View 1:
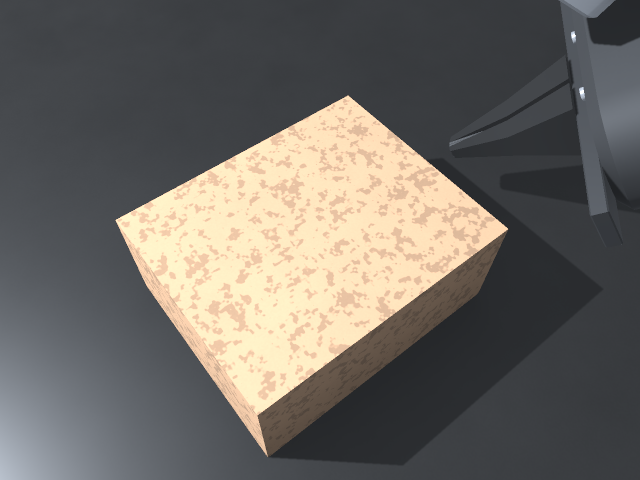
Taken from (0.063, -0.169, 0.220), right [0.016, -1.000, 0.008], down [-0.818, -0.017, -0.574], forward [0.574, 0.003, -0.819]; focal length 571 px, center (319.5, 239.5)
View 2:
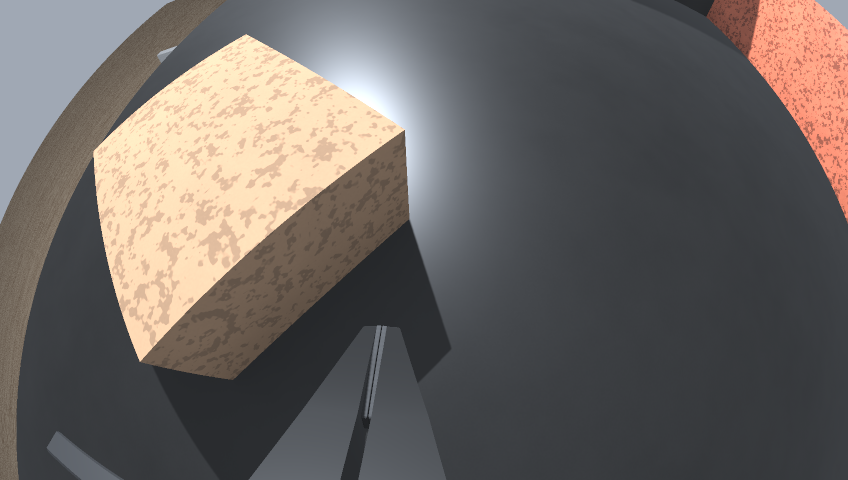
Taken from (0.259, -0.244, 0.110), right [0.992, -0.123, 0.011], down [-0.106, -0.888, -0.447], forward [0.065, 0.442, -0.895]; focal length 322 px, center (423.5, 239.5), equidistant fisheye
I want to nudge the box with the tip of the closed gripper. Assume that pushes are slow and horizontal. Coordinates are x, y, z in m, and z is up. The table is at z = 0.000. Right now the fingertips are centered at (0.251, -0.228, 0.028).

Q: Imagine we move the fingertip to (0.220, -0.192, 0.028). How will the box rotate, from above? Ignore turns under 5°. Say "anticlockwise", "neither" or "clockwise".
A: neither

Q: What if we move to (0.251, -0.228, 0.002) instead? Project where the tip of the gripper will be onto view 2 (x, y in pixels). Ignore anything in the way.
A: (391, 345)
